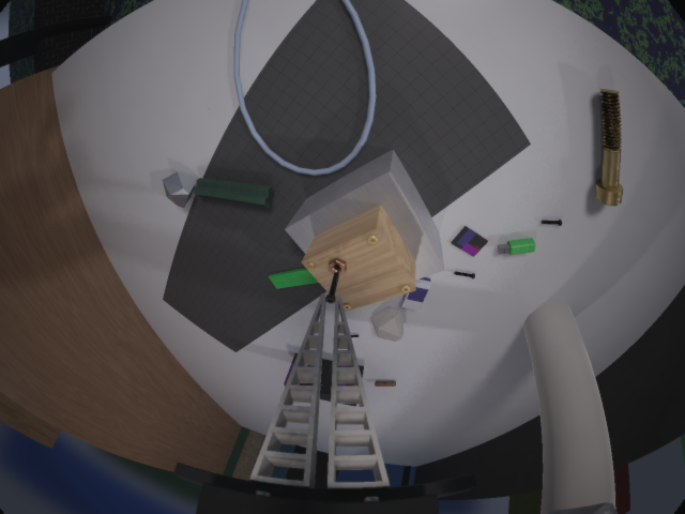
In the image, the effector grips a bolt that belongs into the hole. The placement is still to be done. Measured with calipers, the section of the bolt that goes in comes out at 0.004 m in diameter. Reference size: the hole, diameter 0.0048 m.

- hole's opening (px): [336, 268]
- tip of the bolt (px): [336, 274]
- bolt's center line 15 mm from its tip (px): [332, 289]
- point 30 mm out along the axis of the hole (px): [325, 301]
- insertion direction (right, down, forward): [0.22, -0.63, 0.75]
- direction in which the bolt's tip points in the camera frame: [0.16, -0.63, 0.76]
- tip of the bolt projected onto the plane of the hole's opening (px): [337, 273]
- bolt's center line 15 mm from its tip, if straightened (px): [331, 289]
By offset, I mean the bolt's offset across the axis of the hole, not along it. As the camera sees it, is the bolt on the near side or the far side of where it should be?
the far side
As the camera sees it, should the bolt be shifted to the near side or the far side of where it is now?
the near side
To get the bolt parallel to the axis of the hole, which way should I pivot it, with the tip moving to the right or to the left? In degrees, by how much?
right, 4°
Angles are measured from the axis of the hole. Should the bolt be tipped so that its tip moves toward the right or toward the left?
Its tip should move toward the right.
